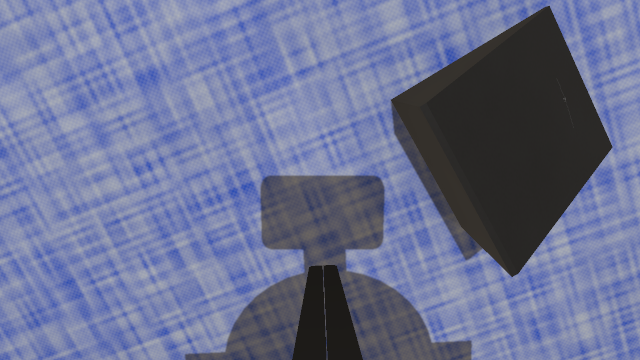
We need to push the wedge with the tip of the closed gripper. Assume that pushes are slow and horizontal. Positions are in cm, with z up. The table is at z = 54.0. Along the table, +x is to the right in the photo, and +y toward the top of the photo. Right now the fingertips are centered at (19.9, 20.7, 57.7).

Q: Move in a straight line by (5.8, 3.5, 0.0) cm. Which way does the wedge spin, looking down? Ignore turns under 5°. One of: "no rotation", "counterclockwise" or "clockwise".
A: no rotation
